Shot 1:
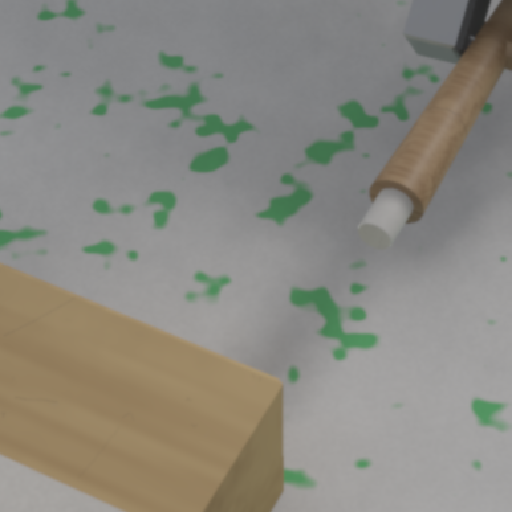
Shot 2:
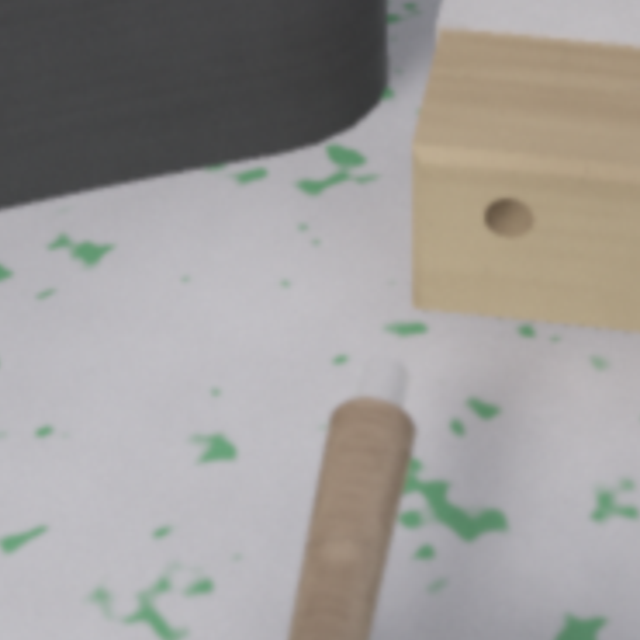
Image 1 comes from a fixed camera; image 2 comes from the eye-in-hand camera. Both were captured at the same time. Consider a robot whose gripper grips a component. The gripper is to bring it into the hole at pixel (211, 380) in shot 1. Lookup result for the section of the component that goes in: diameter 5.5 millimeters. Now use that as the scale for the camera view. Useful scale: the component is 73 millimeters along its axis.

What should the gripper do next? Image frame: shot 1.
Shift the component 9 mm left and 6 mm away from the camera. Then guide it straight in.
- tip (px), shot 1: x=374, y=236
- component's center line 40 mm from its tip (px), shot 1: x=484, y=61
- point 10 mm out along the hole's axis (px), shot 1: x=244, y=330
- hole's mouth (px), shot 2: x=508, y=218
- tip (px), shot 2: x=384, y=374
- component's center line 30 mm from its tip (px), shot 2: x=333, y=612
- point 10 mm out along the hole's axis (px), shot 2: x=500, y=271
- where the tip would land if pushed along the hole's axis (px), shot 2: x=425, y=189
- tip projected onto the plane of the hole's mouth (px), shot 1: x=275, y=393
